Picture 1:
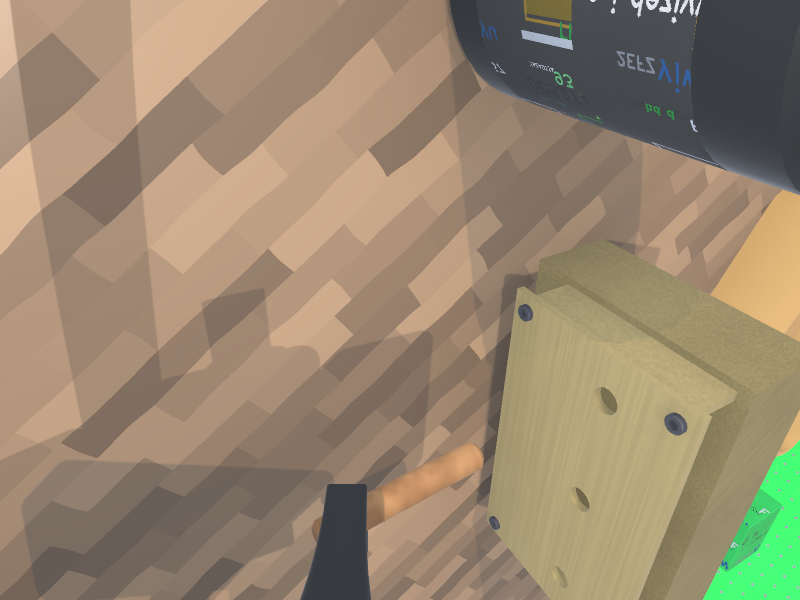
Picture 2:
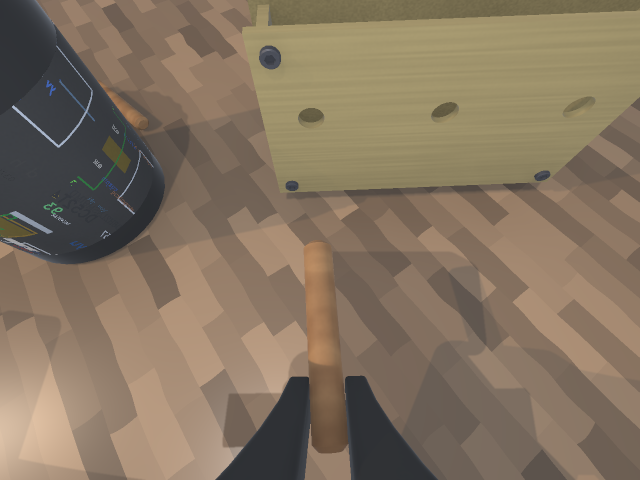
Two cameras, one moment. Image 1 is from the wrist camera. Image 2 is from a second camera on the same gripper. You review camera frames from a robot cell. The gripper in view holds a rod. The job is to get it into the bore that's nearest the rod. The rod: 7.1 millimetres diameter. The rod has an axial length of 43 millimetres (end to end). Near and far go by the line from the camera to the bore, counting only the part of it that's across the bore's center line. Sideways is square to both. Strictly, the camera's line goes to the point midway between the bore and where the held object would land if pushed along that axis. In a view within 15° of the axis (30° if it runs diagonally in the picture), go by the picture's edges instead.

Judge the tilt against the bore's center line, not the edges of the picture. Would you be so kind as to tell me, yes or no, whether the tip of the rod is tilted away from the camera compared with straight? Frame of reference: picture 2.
Yes
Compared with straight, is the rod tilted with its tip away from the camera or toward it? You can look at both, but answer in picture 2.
It's tilted with its tip away from the camera.
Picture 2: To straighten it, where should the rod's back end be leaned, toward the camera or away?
It should be leaned away from the camera.
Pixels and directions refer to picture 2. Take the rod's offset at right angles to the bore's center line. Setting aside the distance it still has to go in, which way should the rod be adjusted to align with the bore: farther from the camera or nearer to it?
Nearer
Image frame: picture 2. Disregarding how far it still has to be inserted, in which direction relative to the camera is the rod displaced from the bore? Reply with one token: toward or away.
away
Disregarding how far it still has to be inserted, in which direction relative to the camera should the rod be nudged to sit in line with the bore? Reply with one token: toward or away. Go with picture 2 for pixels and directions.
toward
